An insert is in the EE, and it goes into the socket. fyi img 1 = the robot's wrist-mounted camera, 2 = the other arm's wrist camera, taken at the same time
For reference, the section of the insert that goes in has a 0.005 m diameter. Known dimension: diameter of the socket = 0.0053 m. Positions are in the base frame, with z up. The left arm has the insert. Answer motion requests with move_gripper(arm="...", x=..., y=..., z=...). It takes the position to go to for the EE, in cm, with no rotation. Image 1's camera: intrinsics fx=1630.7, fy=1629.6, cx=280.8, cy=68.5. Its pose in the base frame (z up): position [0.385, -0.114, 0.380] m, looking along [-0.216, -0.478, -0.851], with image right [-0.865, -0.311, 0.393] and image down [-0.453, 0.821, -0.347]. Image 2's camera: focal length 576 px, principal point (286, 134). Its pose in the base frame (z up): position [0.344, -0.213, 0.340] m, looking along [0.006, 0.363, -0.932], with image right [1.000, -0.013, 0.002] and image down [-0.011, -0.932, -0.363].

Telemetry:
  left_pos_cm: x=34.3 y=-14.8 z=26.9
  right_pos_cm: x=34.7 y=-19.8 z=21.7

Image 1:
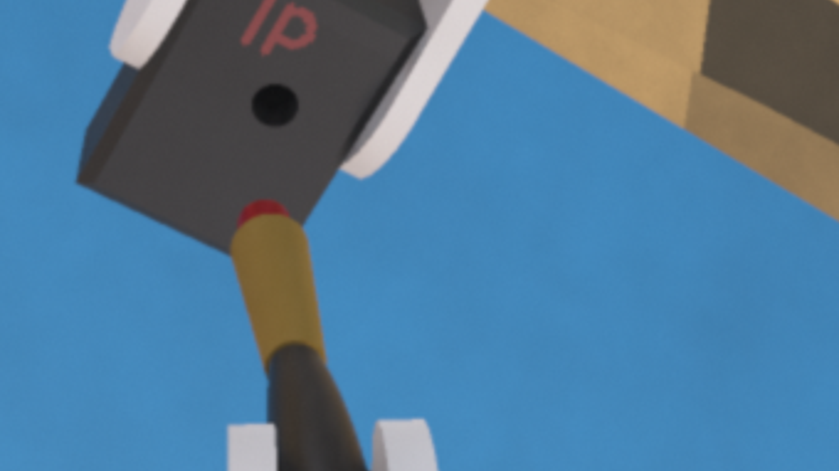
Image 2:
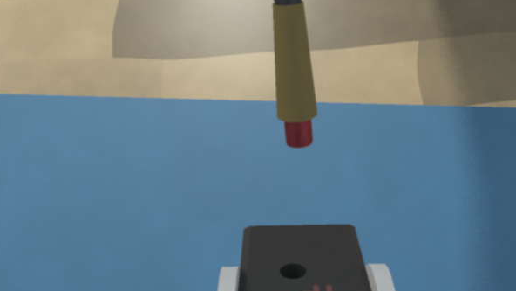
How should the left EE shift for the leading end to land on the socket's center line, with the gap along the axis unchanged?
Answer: move_gripper(arm="left", x=34.2, y=-14.9, z=27.0)
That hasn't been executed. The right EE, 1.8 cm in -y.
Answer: move_gripper(arm="right", x=34.7, y=-21.6, z=21.7)
